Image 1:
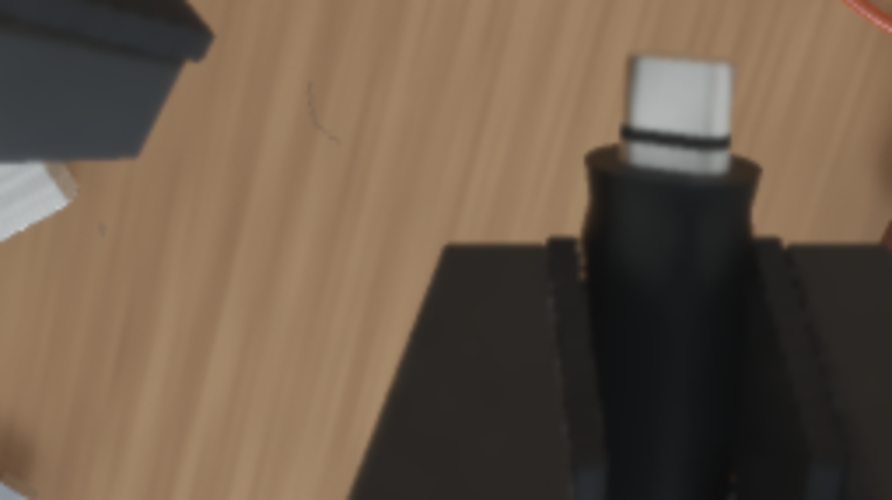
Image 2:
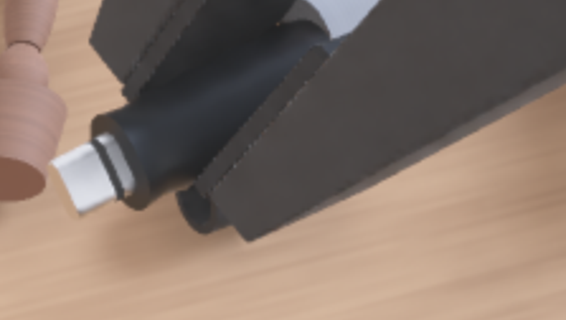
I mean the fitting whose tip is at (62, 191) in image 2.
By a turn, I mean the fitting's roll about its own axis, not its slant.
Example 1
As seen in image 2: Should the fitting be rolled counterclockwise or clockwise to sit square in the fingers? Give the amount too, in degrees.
23 degrees counterclockwise
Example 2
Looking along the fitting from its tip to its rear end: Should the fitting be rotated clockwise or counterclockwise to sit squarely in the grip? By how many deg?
23 degrees counterclockwise
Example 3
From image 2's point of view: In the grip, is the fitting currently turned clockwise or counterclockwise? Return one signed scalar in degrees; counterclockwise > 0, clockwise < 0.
-23
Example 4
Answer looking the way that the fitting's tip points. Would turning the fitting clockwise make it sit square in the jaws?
yes
